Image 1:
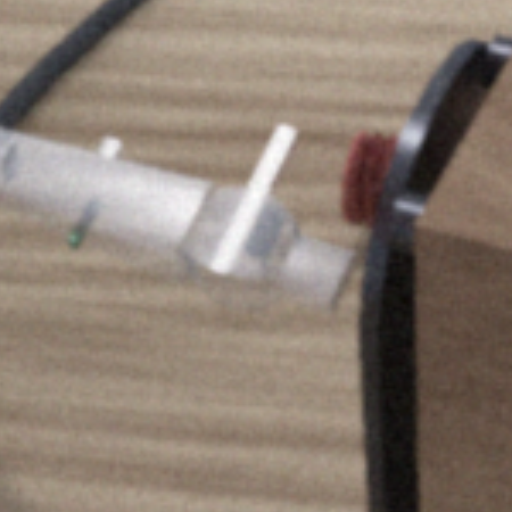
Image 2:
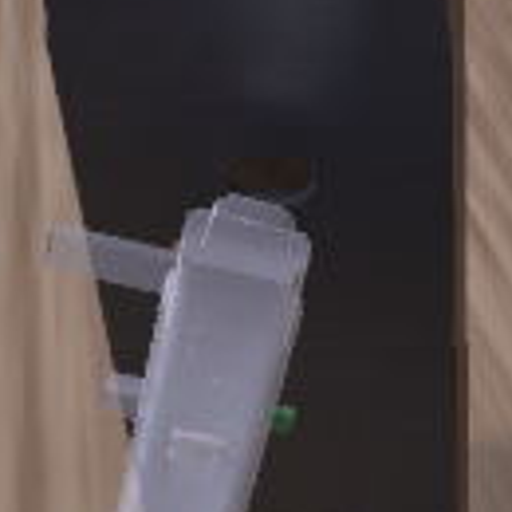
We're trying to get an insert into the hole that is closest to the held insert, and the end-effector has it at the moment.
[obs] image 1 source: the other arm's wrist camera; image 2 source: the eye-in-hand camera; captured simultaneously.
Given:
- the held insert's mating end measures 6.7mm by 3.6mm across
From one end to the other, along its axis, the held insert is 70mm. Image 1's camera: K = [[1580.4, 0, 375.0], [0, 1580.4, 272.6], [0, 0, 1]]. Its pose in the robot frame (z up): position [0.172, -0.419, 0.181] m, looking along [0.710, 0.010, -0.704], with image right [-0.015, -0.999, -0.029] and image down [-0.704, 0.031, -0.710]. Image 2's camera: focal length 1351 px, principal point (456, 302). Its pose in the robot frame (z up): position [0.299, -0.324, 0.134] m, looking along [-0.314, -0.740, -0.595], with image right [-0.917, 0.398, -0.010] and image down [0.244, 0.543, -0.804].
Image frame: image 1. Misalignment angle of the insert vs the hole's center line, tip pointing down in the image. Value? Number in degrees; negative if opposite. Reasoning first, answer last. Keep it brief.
Tip at (343, 284)
30 mm back along its center line: (63, 188)
If it were straight, that would be at (69, 209)
The difference has a component of 17.9 px up in the image
At about 10.02 px/mm, that's 17.9 / 10.02 = 1.8 mm
Its tail end leans asin(1.8 / 30) = 3° that way, so its tip points down in the image
Answer: 3
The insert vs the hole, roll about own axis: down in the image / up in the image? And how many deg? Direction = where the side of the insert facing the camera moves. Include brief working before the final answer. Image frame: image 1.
Across its tip, its midline runs from (330, 313) to (356, 255)
Matched to the hole, that would run from (329, 307) to (356, 261)
So it's rolled about 17° down in the image
Answer: 17° down
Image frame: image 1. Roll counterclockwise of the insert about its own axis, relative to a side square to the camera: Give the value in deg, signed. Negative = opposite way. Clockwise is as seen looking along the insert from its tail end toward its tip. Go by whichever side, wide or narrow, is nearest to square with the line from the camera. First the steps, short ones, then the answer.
Across its tip, its midline runs from (330, 313) to (356, 255)
Square to the camera, that would run from (332, 316) to (354, 251)
So it's rolled about 24° counterclockwise
Answer: 24
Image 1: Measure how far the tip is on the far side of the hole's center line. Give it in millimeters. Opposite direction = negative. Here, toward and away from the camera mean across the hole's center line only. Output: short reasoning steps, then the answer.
Image 1: tip at (343, 284), hole at (429, 320)
Image 2: tip at (253, 218), hole at (268, 179)
Let g be the gap along the axis, d the offset away from image 1's camera, and s the offset downward in image 1
s ≈ -1.2 mm
In image 1 it looks 8.8 mm out along the axis: 0.97 g - 0.25 d = 8.8
In image 2 it looks 3.3 mm out along the axis: 0.53 g + 0.76 d + 0.38 s = 3.3
Solving: g = 8.8 mm, d = -1.2 mm
Answer: -1.2
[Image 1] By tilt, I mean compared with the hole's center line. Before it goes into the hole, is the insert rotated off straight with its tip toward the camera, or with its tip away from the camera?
It's rotated with its tip away from the camera.
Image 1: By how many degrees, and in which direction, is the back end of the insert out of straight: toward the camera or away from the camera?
5°, toward the camera
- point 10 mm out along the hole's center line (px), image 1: (332, 293)
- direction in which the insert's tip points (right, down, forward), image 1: [0.93, 0.31, -0.20]
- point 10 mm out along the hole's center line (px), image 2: (254, 244)
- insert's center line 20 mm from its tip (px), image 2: (220, 351)
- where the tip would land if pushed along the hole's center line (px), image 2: (265, 162)
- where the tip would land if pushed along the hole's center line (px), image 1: (429, 307)
